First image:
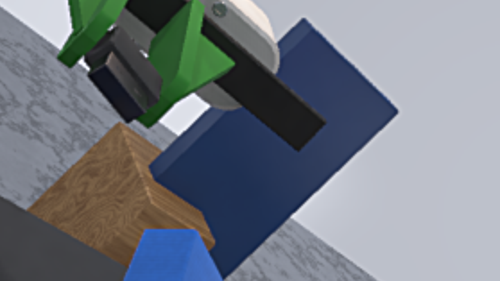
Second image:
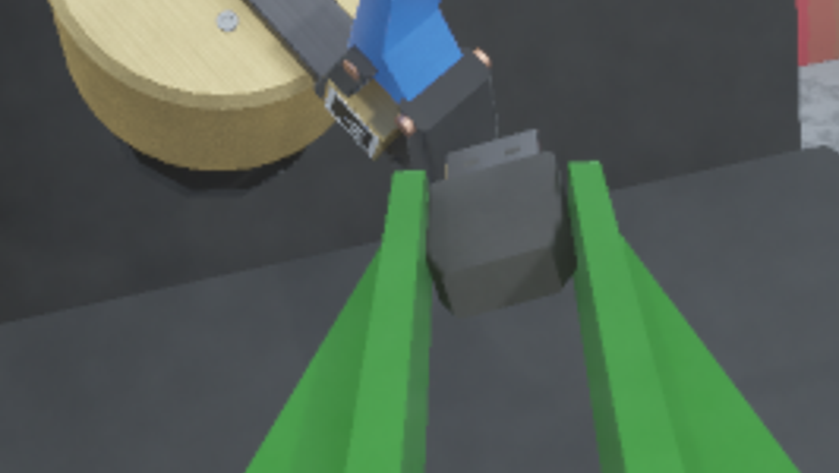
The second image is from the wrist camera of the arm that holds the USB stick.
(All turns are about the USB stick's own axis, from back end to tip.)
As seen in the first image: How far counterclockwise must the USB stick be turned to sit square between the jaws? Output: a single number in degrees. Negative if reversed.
14

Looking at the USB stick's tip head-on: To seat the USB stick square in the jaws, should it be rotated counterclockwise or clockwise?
counterclockwise

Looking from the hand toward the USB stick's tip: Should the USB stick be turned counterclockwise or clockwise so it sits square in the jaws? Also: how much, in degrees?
14 degrees clockwise

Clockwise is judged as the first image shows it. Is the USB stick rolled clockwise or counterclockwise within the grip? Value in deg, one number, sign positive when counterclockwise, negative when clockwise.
-14
